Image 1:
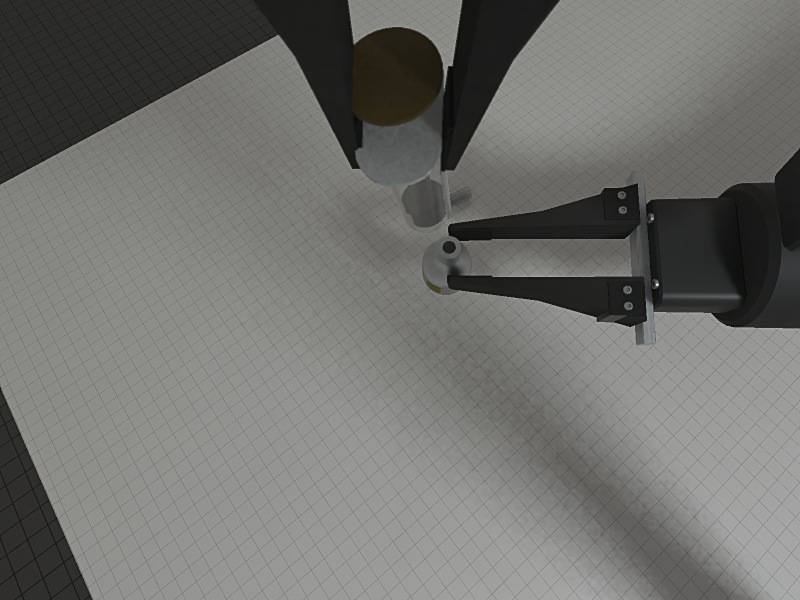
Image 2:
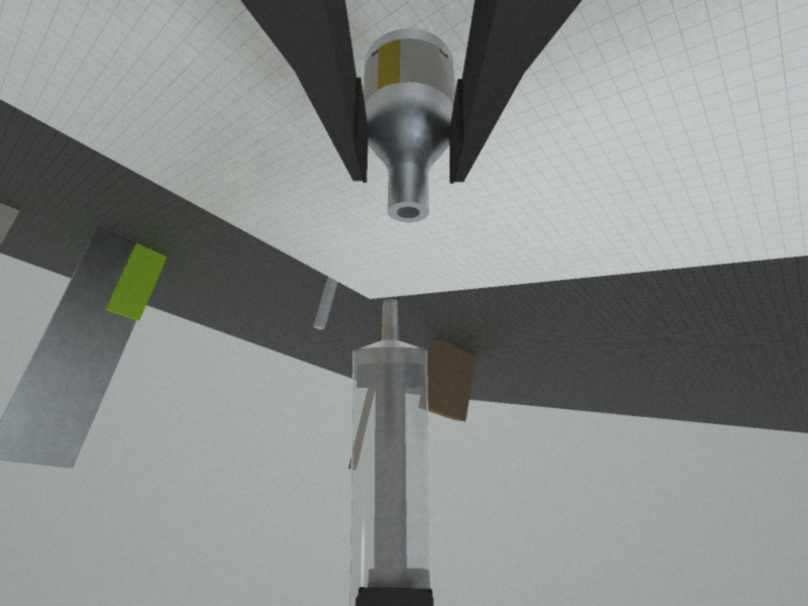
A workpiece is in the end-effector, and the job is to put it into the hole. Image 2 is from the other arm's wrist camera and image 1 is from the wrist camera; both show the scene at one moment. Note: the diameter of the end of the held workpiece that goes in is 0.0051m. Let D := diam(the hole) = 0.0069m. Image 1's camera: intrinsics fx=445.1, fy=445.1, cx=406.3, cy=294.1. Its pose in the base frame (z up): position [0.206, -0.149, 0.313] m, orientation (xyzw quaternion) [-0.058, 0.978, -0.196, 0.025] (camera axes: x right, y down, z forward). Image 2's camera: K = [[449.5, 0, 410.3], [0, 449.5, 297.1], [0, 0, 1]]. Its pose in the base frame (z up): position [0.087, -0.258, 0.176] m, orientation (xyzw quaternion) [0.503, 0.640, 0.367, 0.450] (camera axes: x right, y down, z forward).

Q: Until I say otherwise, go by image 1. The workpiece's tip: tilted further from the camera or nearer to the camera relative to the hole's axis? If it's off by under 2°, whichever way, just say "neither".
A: neither

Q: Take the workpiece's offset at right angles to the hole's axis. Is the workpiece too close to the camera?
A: No.

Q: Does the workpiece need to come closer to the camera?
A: Yes.

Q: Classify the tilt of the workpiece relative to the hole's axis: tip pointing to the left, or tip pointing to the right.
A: Right

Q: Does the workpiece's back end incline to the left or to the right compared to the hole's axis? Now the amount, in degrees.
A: 5° left

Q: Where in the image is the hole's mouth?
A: (449, 247)

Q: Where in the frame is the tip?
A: (429, 221)

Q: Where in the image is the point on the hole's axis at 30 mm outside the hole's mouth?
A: (452, 227)

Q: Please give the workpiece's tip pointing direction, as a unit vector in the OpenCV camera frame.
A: [0.14, 0.18, 0.97]

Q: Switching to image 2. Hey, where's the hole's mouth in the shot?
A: (408, 212)

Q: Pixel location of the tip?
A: (390, 301)

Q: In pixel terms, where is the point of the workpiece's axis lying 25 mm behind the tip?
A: (390, 387)

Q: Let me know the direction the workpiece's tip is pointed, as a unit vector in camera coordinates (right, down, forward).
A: [-0.01, -0.97, 0.23]

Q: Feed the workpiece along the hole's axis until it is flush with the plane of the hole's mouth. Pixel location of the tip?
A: (391, 228)

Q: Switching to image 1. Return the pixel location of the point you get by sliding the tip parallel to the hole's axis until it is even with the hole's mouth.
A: (429, 237)

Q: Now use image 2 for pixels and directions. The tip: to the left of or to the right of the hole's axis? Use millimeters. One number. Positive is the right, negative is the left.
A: -5.0

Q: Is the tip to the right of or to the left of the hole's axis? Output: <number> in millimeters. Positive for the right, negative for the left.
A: -5.0
